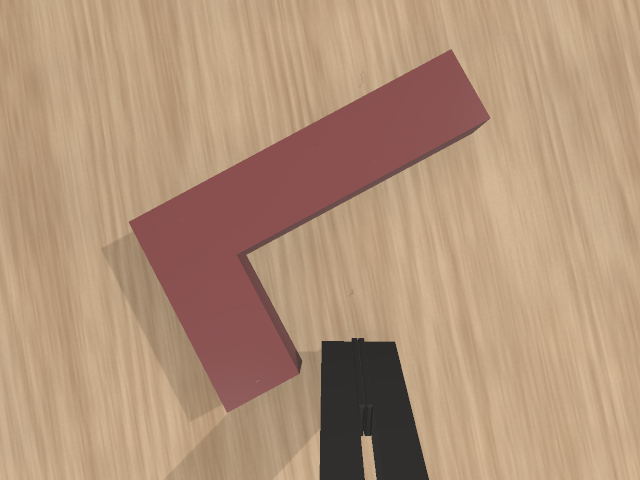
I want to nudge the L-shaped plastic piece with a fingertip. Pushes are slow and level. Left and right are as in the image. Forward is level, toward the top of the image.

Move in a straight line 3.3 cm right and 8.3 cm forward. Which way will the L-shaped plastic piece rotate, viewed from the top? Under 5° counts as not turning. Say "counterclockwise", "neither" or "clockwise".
counterclockwise
